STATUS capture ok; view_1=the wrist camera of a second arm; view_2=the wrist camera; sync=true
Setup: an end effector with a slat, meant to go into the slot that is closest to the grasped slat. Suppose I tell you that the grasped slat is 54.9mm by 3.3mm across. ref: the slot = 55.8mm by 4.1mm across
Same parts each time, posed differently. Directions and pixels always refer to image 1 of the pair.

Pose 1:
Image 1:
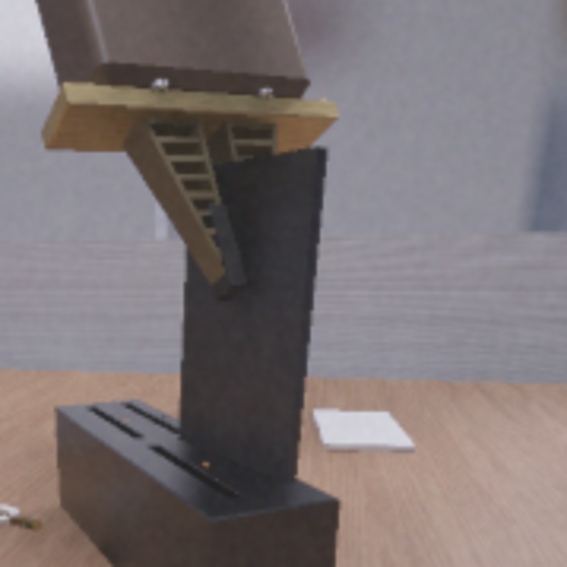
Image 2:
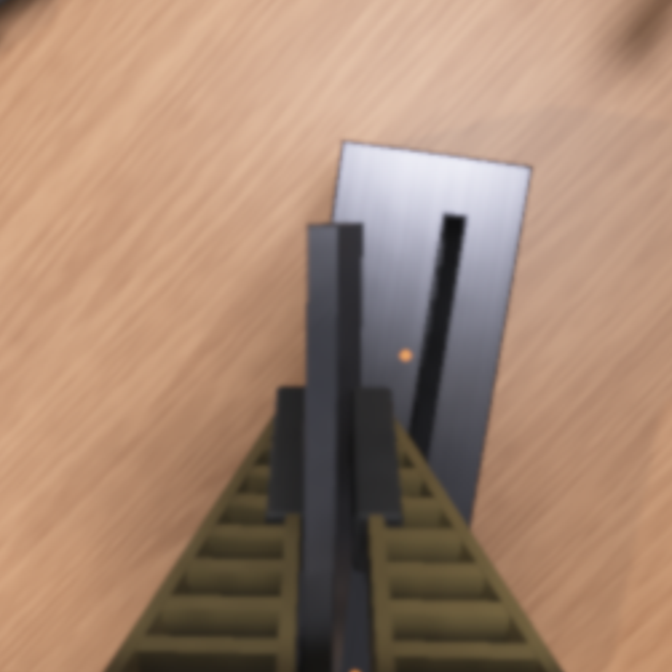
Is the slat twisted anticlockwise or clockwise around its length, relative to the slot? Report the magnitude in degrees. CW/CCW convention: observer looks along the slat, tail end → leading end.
anticlockwise, 7.4°
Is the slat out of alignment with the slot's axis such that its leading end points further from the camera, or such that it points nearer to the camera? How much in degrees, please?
nearer, 1.3°
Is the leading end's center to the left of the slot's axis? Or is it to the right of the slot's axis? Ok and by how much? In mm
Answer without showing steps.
right, 12.0 mm
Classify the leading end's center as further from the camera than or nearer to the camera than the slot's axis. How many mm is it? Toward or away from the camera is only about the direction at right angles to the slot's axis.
further, 9.6 mm
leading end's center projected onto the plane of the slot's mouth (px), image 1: (231, 459)

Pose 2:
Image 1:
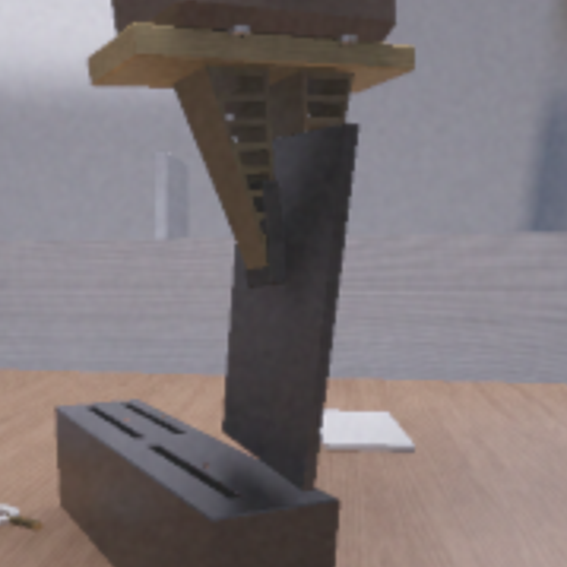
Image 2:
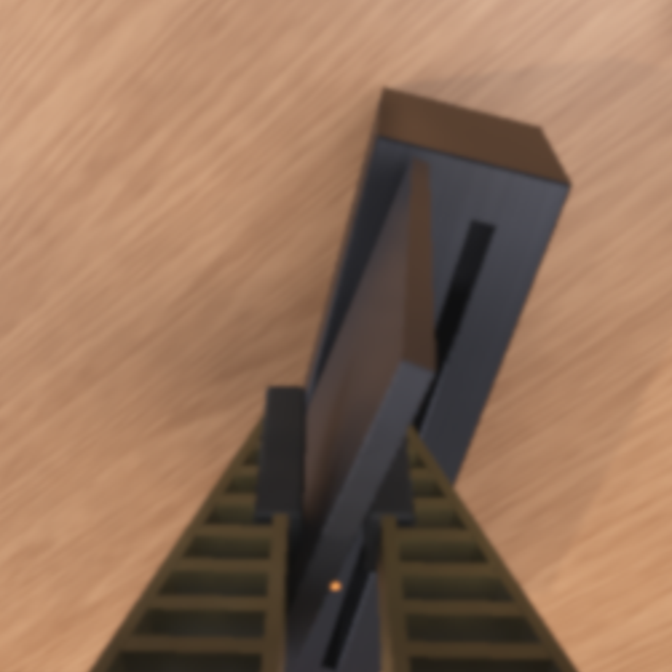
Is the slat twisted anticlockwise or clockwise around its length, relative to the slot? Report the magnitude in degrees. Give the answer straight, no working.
clockwise, 6.2°
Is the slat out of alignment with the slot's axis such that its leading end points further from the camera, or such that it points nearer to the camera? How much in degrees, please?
further, 1.4°
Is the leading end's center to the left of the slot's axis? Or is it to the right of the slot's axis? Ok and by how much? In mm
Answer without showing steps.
right, 20.4 mm
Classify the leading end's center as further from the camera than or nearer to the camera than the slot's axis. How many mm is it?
nearer, 0.5 mm
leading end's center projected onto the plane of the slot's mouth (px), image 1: (261, 470)

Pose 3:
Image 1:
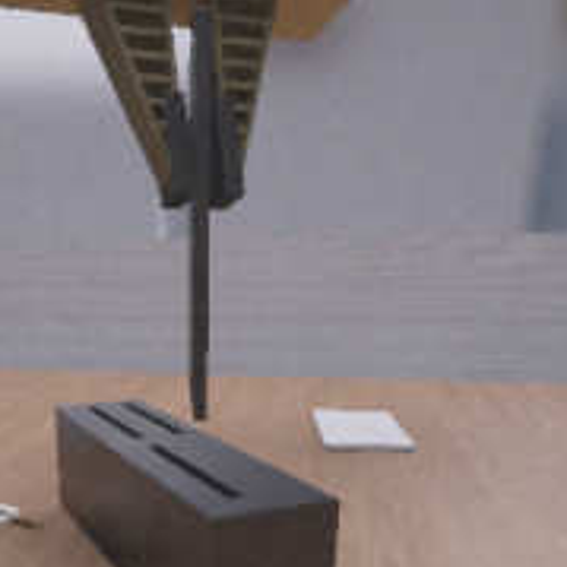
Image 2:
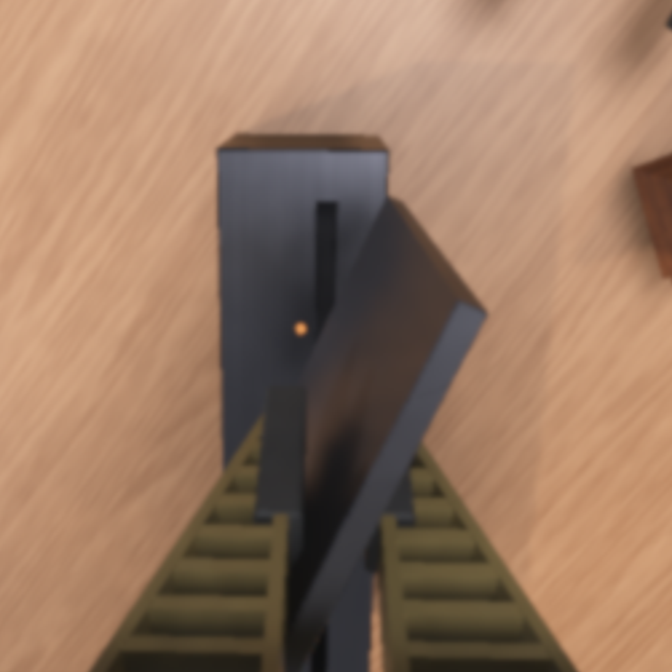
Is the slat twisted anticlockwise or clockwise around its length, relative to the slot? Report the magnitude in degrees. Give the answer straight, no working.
clockwise, 23.6°
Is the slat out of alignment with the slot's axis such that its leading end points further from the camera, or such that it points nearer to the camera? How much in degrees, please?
further, 1.3°
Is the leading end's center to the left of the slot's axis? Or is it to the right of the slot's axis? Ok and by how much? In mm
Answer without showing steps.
right, 1.6 mm
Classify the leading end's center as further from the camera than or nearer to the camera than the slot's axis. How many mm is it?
nearer, 7.1 mm
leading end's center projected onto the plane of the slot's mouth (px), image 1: (195, 475)

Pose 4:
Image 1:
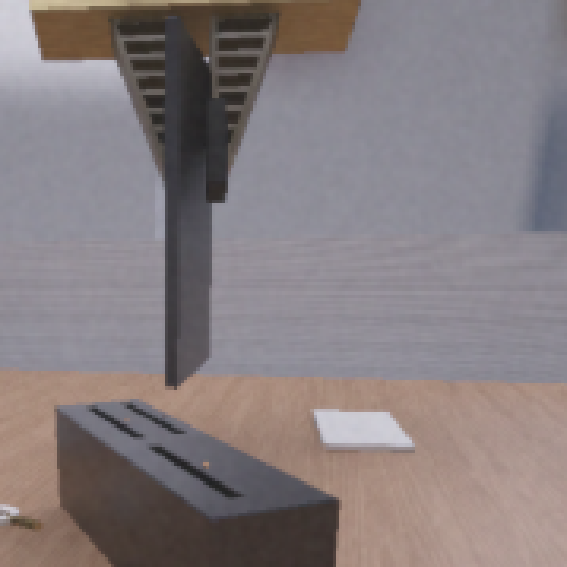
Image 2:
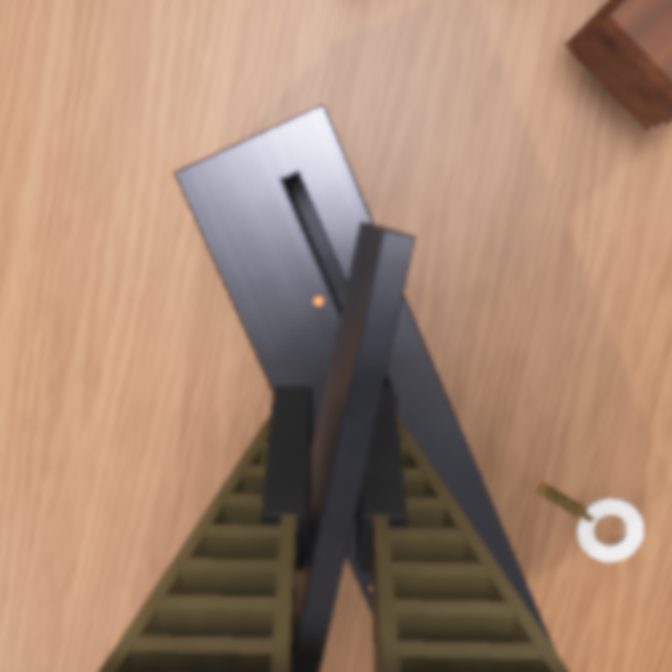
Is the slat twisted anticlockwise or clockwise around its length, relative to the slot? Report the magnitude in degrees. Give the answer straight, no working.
clockwise, 35.1°
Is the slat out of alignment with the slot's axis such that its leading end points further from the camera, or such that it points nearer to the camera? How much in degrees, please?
0.0°
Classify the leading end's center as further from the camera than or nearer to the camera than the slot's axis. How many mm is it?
further, 11.3 mm
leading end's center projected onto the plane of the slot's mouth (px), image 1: (189, 457)

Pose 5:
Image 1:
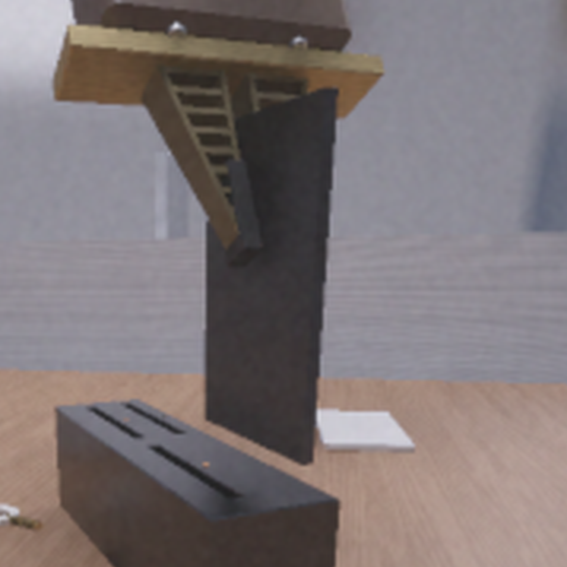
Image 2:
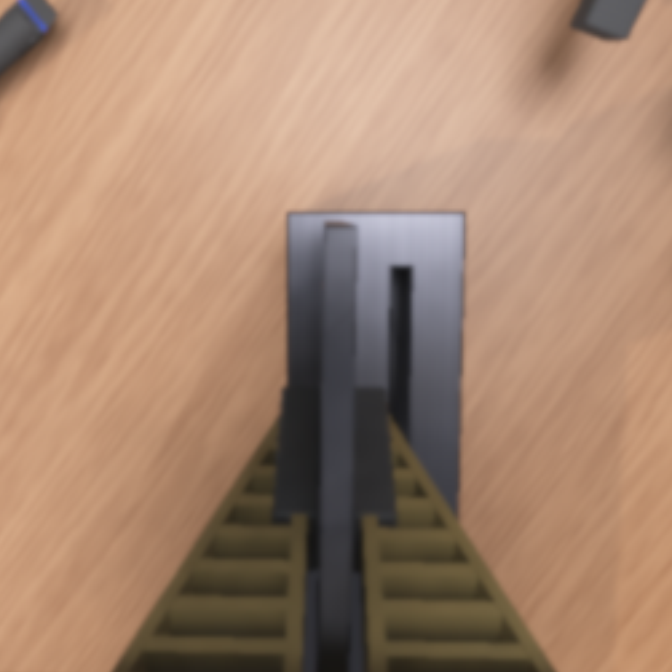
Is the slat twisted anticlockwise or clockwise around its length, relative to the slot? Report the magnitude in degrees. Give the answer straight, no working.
clockwise, 0.6°
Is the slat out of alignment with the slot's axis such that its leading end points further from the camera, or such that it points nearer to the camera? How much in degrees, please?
0.0°
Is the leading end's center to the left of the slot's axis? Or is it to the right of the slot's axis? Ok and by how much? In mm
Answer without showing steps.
right, 17.3 mm
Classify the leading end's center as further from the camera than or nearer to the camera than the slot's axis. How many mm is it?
nearer, 2.1 mm
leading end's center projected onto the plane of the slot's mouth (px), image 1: (250, 471)
